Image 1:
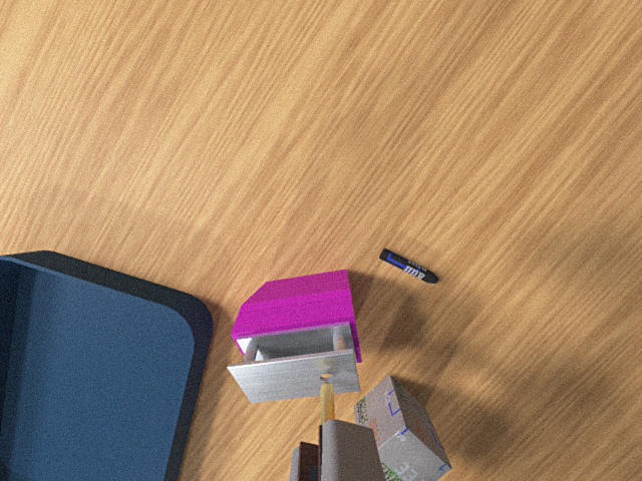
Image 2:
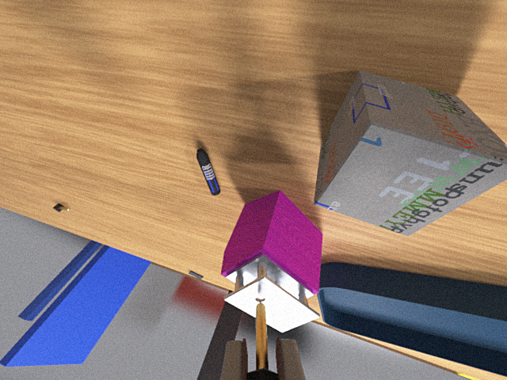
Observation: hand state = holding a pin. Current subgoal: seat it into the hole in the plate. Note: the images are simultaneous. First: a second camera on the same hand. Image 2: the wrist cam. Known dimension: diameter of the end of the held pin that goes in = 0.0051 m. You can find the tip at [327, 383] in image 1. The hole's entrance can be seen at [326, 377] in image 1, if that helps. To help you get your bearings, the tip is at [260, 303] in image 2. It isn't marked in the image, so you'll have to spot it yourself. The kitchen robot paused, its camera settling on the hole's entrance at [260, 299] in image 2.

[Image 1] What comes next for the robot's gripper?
It's lined up and straight, so slide it straight in.
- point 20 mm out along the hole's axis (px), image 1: [328, 437]
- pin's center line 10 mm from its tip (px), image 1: [327, 410]
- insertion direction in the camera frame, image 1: [-0.01, -0.51, 0.86]
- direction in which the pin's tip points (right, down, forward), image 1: [0.00, -0.49, 0.87]
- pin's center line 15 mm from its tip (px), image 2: [261, 338]
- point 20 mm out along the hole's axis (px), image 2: [262, 346]
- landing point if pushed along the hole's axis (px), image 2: [260, 299]
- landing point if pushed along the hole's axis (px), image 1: [326, 378]
